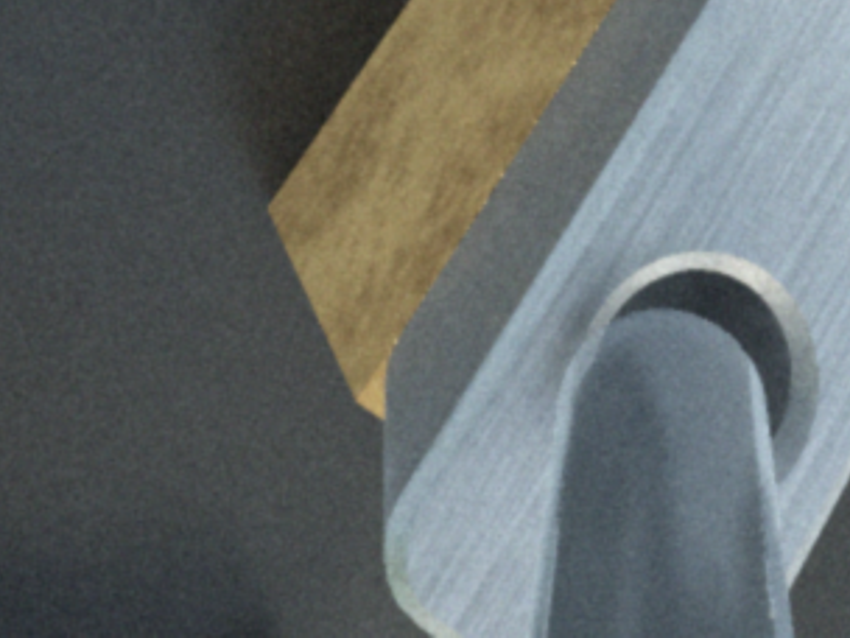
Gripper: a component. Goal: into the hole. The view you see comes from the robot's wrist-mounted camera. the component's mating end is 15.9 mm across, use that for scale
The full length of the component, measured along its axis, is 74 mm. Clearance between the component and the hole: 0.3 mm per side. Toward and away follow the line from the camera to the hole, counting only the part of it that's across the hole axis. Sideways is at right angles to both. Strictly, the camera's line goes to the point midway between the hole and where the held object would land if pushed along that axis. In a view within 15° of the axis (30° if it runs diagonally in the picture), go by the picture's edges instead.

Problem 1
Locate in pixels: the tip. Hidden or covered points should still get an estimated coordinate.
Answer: (661, 406)

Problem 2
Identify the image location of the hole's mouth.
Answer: (697, 387)

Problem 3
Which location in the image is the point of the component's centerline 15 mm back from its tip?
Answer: (660, 541)

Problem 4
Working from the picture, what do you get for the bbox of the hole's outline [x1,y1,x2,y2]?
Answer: [595, 276, 797, 501]

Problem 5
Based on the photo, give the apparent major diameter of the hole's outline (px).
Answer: 229

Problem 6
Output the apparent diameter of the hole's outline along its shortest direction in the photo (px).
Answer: 200

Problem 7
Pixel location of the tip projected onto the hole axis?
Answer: (706, 403)

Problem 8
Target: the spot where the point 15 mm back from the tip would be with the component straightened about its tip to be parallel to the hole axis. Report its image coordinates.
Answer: (704, 496)

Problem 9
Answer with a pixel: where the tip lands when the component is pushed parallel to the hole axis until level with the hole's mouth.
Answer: (653, 390)

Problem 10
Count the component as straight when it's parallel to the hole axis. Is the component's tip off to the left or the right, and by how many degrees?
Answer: The right, 15°

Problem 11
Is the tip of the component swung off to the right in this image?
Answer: Yes.

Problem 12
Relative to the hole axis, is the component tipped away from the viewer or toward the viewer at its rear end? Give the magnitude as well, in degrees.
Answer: 4° away

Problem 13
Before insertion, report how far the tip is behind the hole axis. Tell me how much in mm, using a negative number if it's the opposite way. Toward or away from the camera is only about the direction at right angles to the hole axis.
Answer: -2

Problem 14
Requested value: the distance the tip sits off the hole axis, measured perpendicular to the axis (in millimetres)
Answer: 4
